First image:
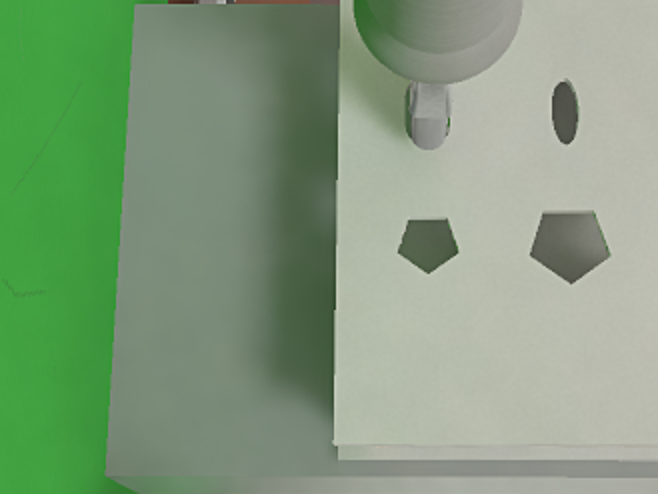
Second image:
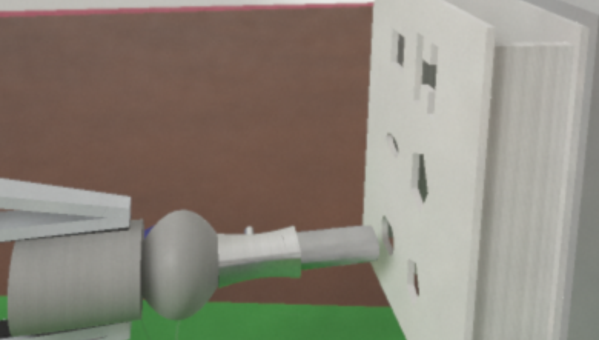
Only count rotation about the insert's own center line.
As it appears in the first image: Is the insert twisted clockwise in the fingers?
yes

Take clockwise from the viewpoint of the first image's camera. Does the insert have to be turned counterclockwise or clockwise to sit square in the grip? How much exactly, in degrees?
3 deg counterclockwise

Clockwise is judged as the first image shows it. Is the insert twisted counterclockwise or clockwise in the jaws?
clockwise
